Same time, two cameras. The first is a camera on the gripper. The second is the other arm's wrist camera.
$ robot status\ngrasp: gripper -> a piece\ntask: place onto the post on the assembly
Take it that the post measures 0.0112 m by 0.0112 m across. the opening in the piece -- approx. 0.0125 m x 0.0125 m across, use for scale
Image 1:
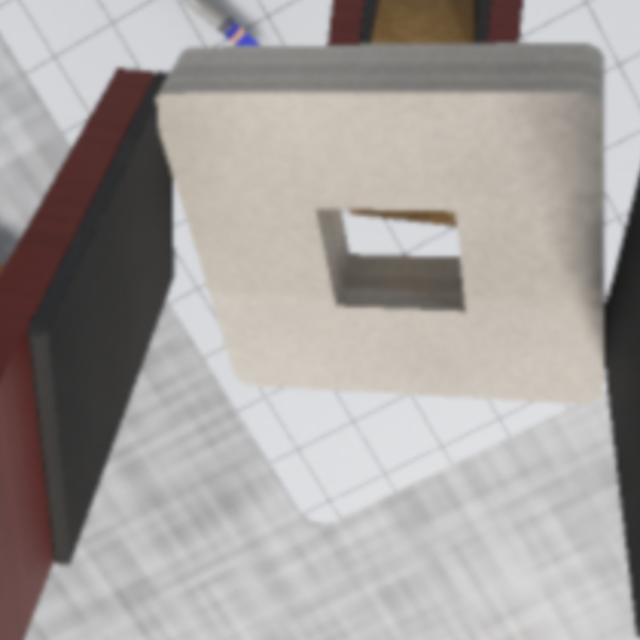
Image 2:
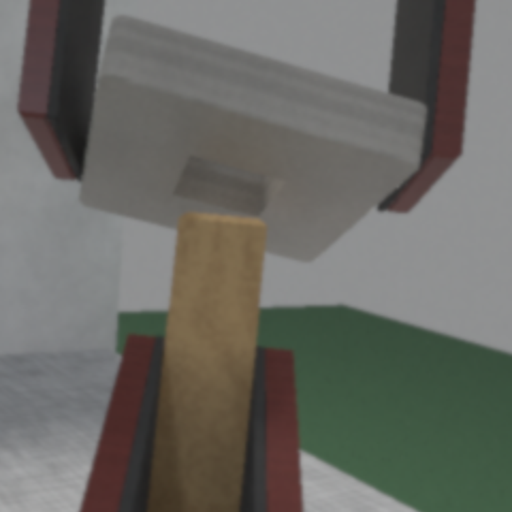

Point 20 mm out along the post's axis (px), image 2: [237, 76]
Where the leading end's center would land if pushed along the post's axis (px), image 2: [222, 224]

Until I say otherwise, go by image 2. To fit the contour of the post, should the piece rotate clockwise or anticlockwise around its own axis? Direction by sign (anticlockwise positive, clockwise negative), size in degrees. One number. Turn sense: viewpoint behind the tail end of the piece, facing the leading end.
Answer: -11
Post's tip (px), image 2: [222, 224]
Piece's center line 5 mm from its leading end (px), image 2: [232, 153]
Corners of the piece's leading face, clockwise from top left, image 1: [174, 45], [605, 40], [604, 349], [254, 333]

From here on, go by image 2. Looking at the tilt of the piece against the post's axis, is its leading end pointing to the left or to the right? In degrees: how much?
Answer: Left, 5°

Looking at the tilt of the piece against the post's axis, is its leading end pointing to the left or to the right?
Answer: Left

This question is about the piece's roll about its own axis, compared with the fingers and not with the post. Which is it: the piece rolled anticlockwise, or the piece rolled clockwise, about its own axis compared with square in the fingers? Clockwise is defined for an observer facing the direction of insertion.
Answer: Anticlockwise

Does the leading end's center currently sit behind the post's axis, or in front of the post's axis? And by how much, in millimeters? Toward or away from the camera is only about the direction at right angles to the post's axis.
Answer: In front, 0.3 mm
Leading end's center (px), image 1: [404, 207]
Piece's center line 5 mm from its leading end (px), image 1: [396, 243]
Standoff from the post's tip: 4.8 mm
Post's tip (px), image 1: [407, 182]
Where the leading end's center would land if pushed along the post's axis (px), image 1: [407, 179]
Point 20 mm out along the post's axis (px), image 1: [393, 313]
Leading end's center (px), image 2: [226, 188]
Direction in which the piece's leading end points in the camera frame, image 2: [-0.18, 0.97, -0.17]
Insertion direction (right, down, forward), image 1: [0.09, -0.56, 0.83]

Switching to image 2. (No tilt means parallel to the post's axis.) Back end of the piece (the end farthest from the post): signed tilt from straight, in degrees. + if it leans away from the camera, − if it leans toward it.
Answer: 7°

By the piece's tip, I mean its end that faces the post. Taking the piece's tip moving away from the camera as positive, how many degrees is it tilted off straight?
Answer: -7°

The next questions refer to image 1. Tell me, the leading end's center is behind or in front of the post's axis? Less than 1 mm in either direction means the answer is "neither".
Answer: neither
